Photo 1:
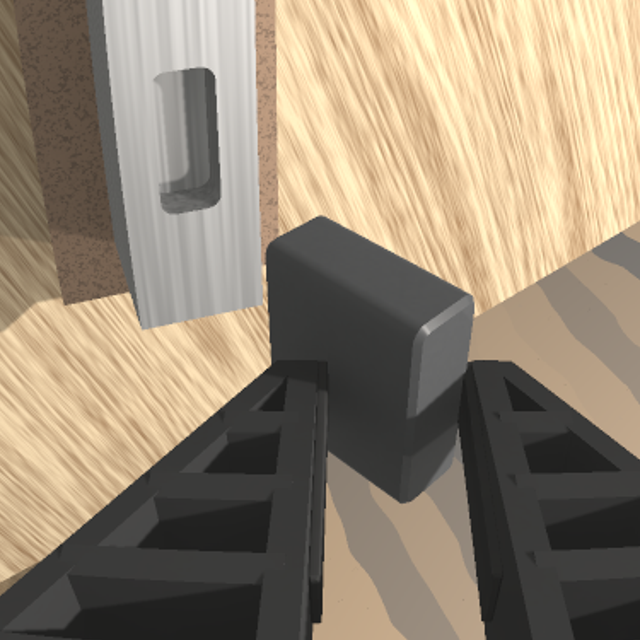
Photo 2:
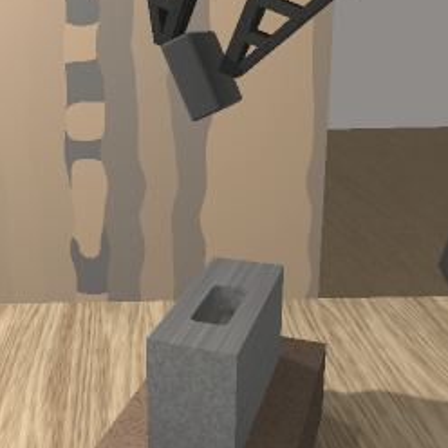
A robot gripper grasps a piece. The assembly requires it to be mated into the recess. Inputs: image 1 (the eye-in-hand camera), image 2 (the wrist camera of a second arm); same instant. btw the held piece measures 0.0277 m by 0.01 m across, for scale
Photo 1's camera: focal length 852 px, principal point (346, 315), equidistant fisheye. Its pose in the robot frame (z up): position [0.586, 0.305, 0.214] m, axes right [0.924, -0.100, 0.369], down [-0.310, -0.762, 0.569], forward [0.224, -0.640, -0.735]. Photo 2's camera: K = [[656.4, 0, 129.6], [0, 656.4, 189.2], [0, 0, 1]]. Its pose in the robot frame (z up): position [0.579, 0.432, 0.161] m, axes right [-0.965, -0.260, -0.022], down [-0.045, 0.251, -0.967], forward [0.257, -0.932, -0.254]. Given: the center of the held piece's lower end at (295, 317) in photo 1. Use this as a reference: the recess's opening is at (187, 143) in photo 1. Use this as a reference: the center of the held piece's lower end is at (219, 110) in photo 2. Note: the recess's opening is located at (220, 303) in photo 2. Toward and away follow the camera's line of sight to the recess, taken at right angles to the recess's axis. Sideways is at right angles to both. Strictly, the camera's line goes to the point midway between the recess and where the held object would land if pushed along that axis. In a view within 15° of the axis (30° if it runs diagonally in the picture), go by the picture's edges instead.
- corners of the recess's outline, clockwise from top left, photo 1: (149, 74), (214, 65), (222, 205), (162, 216)
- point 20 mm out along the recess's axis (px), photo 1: (212, 190)
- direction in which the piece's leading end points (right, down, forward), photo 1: [-0.72, -0.44, 0.54]
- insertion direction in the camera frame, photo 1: [-0.37, -0.57, 0.74]
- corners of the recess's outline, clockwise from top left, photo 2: (214, 284), (249, 289), (226, 326), (188, 320)
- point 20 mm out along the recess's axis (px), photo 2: (220, 246)
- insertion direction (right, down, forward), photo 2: [0.02, 0.97, 0.25]
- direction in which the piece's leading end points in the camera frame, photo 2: [0.40, 0.91, 0.07]
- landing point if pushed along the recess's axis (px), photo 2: (216, 309)
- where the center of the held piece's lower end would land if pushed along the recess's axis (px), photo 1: (184, 120)

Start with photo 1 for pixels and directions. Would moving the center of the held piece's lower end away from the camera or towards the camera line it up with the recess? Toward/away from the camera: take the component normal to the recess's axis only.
away

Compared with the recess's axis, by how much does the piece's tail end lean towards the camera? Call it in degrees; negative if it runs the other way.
-10

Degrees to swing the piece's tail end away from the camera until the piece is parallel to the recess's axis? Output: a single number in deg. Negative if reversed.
-10

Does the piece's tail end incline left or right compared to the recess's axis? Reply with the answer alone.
right

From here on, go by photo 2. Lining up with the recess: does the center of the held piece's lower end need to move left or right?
right

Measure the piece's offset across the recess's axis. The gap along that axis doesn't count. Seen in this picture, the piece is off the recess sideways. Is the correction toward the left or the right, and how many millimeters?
Toward the right, 1 mm
